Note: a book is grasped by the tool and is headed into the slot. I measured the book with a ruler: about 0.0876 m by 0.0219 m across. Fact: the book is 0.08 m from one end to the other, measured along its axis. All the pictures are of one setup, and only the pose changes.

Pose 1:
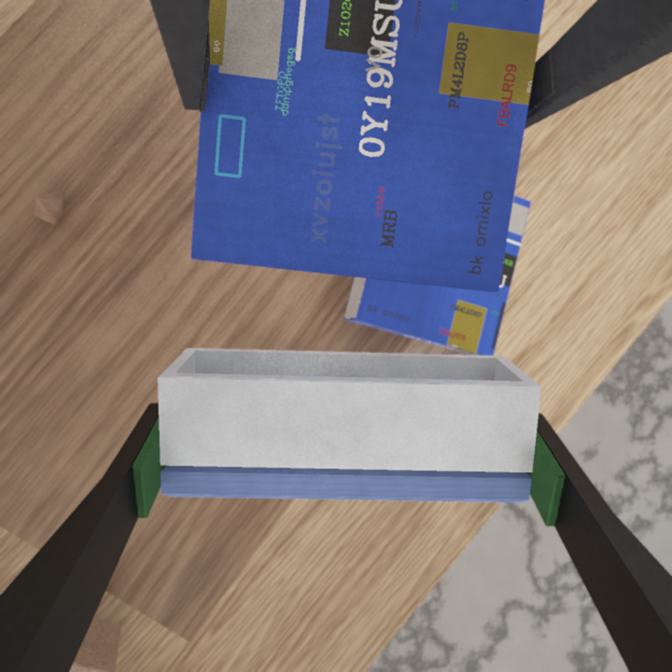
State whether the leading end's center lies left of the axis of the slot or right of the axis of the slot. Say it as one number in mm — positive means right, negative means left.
-2.1
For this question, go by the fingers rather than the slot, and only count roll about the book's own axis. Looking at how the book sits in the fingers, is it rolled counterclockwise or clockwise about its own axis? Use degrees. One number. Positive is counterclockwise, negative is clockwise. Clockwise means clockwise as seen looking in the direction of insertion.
-14
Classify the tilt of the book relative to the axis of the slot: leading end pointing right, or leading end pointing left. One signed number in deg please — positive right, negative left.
-5
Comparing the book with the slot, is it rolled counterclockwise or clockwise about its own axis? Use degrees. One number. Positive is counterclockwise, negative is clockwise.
0
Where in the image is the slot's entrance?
[348, 364]
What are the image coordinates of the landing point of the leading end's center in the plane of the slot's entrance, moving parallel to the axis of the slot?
[342, 349]
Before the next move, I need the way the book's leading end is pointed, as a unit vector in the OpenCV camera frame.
[-0.11, 0.98, 0.17]

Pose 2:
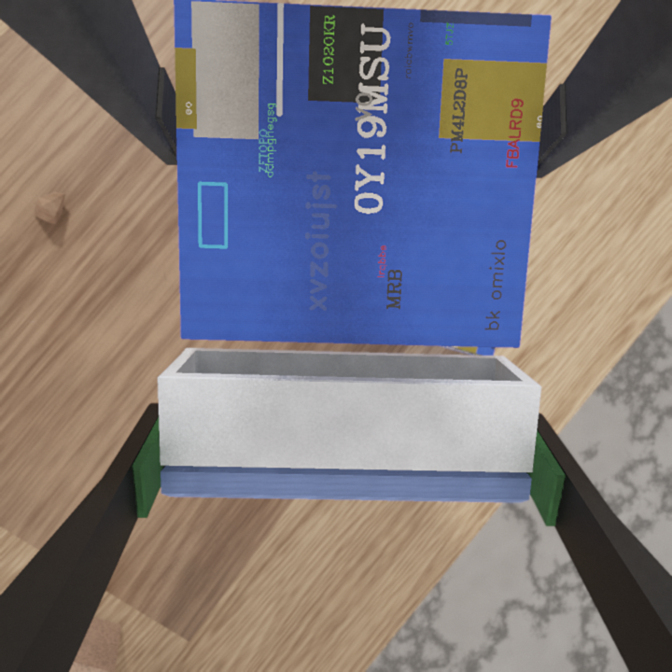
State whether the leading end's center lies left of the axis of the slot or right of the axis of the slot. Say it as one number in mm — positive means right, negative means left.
0.0
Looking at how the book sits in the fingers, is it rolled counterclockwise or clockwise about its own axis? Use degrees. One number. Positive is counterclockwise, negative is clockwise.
0
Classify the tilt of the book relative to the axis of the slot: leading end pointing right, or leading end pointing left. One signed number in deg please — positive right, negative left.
0
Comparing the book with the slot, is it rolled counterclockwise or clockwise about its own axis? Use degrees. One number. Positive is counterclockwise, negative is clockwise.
0
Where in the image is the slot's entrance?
[348, 364]
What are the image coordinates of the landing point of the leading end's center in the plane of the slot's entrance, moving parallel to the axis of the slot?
[348, 364]
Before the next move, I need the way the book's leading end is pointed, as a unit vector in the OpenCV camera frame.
[-0.03, 0.98, 0.20]

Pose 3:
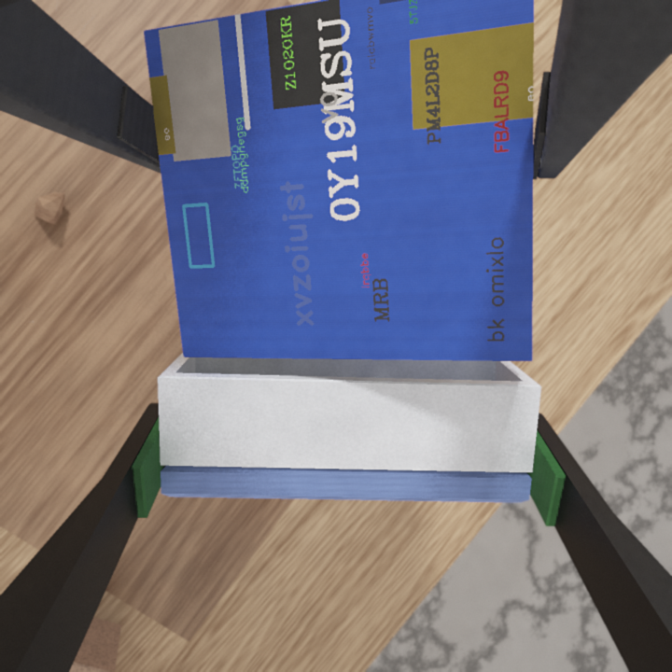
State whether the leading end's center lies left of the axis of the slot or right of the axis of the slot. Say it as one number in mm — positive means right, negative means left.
1.3
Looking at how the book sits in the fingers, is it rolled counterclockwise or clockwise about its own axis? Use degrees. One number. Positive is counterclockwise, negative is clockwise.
0
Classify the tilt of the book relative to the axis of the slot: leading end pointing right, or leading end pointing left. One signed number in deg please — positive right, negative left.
6
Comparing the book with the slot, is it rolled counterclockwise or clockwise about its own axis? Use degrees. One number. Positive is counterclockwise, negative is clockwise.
-18
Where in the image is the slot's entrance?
[348, 364]
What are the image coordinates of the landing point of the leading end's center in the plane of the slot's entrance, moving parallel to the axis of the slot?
[353, 374]
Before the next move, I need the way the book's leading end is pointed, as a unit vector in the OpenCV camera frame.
[0.06, 0.98, 0.21]

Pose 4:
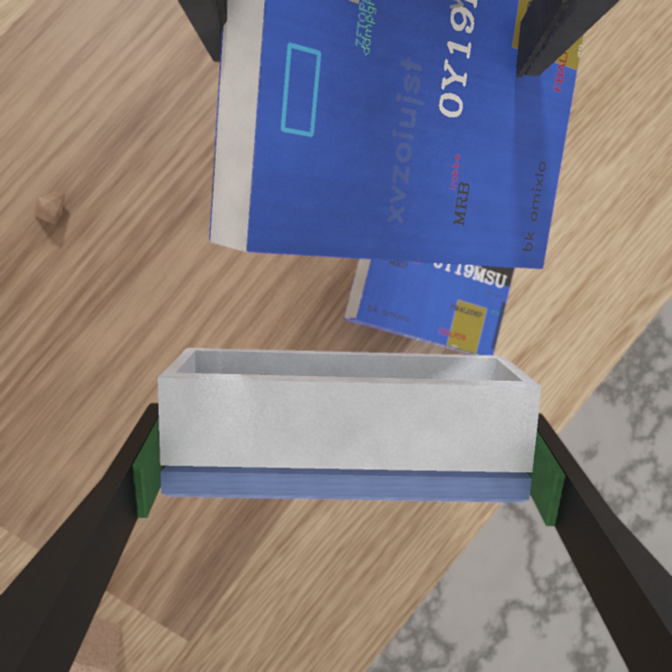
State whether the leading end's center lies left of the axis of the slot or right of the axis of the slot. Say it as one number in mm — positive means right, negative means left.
10.3
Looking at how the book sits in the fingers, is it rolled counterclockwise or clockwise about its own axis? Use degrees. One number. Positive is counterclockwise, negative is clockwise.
30
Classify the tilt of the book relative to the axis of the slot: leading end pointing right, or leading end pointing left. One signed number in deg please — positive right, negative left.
-4
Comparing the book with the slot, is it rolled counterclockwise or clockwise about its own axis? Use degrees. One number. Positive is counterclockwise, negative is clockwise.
31
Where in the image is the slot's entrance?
[348, 364]
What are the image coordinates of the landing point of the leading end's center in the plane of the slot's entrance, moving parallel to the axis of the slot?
[386, 377]
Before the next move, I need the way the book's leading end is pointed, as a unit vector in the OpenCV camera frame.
[-0.10, 0.98, 0.19]

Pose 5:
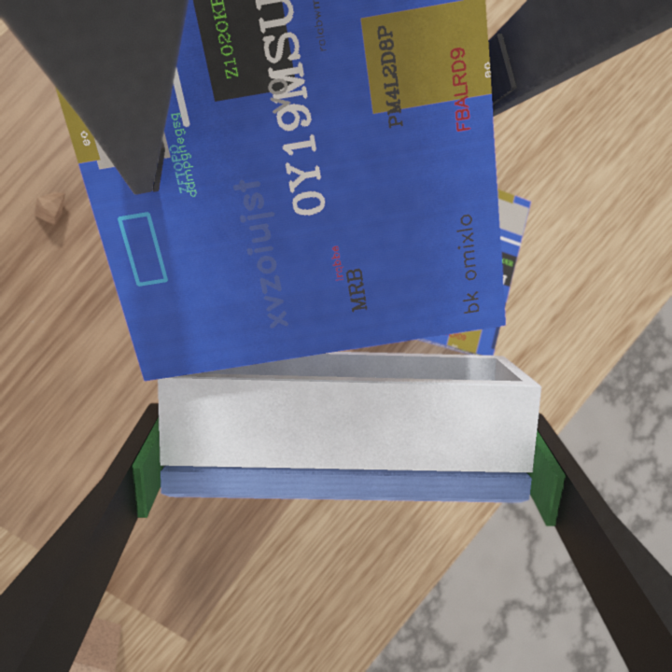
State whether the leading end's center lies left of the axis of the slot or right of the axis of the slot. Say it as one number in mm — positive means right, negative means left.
-7.0
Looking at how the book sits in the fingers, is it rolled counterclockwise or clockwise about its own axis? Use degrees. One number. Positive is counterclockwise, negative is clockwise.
-23
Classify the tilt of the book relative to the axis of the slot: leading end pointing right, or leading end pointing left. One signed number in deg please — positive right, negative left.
11
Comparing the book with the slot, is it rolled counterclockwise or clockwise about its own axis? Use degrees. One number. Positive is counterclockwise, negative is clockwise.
-1
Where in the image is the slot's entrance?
[348, 364]
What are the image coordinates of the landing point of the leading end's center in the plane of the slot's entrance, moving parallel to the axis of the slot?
[322, 375]
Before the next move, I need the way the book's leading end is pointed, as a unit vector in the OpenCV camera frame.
[0.16, 0.92, 0.35]

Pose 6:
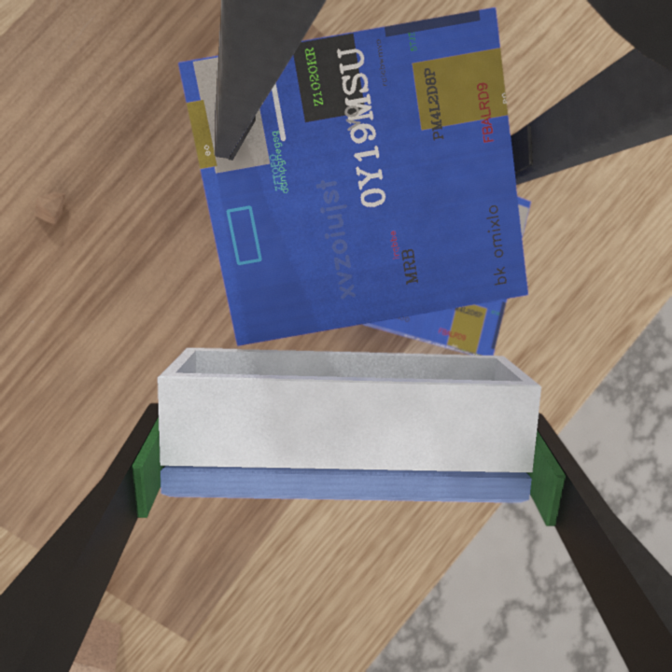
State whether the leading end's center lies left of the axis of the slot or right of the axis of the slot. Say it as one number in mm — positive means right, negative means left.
8.4
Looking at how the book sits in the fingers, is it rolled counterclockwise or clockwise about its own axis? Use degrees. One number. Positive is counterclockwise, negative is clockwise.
-20
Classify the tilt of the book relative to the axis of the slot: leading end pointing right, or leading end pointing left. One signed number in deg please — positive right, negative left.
12
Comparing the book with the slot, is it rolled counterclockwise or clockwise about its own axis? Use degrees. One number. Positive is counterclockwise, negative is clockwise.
0
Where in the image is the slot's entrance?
[348, 364]
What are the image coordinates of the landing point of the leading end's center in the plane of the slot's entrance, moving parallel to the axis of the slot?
[377, 347]
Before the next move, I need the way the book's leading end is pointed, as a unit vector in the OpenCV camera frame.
[0.17, 0.97, 0.18]

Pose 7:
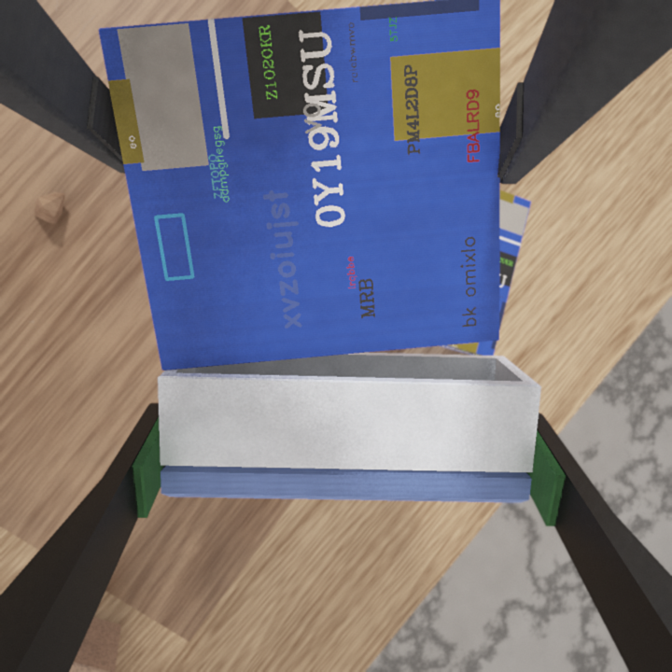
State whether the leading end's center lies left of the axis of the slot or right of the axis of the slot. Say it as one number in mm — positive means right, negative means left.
-5.4
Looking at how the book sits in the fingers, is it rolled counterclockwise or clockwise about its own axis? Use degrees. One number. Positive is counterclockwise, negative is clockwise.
8
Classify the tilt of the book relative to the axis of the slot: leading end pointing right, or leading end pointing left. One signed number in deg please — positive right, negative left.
6
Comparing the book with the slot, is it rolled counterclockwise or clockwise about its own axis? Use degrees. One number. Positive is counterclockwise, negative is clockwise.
0
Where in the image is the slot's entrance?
[348, 364]
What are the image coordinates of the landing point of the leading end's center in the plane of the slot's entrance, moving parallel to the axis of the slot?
[329, 364]
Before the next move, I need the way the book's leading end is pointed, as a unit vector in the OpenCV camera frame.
[0.08, 0.95, 0.31]

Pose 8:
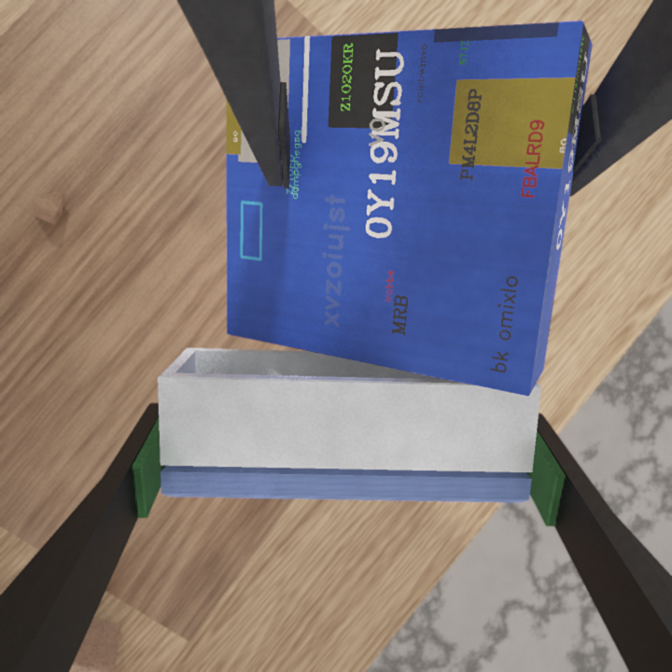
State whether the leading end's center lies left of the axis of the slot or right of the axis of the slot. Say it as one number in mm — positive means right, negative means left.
7.5
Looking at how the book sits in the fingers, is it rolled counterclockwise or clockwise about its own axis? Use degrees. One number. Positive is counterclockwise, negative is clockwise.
-28
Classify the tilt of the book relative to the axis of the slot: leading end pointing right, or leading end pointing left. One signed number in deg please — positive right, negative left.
-1
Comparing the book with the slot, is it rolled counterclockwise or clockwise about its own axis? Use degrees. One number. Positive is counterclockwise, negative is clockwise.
-28
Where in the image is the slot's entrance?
[348, 364]
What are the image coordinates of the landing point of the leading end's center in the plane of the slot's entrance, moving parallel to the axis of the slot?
[375, 363]
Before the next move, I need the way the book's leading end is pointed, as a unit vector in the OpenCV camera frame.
[-0.05, 0.96, 0.26]
